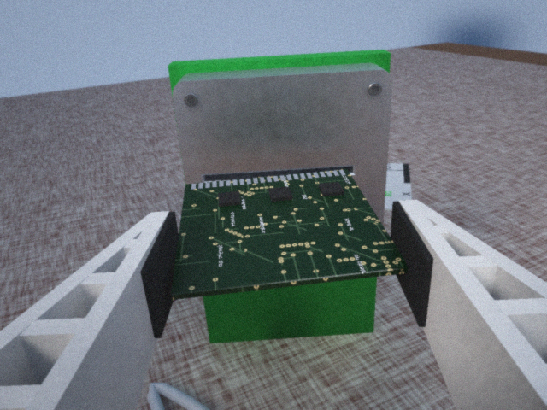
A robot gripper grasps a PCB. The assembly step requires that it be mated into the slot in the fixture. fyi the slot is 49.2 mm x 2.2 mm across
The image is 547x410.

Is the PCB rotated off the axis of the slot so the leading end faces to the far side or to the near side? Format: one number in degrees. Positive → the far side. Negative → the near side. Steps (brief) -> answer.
If it were straight, the PCB would be seen about 23° from end-on
It's seen about 26° from end-on
Its tail end leans 26 - 23 = 3° to the far side, so its leading end points to the near side
Final answer: -3

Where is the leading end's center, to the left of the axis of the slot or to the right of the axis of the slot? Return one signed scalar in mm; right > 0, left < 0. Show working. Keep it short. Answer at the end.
Leading end at (267,178), slot at (278,174)
Gap along the axis ≈ 12.1 mm
Pushed straight in, it lands at (266,164)
Its miss has a component of 11.0 px left
Scale that way ≈ 3.07 px/mm
Offset = 11.0 / 3.07 = 3.6 mm
Final answer: -3.6

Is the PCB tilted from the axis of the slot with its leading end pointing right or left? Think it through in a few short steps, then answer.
Leading end at (267,178)
50 mm back along its center line: (293,283)
If it were straight, that would be at (273,275)
The difference has a component of 18.3 px right
At about 4.99 px/mm, that's 18.3 / 4.99 = 3.7 mm
Its tail end leans asin(3.7 / 50) = 4° that way, so its leading end points left
Final answer: left

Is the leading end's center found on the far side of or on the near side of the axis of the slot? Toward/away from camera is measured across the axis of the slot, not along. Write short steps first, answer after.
Leading end at (267,178), slot at (278,174)
Gap along the axis ≈ 12.1 mm
Pushed straight in, it lands at (266,164)
Its miss has a component of 11.5 px to the near side
Scale that way ≈ 2.86 px/mm
Offset = 11.5 / 2.86 = 4.0 mm
Final answer: near side
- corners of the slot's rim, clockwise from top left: (203,176), (353,166), (353,173), (204,182)
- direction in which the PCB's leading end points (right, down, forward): [-0.12, -0.48, 0.87]
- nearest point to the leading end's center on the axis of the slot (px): (280,189)
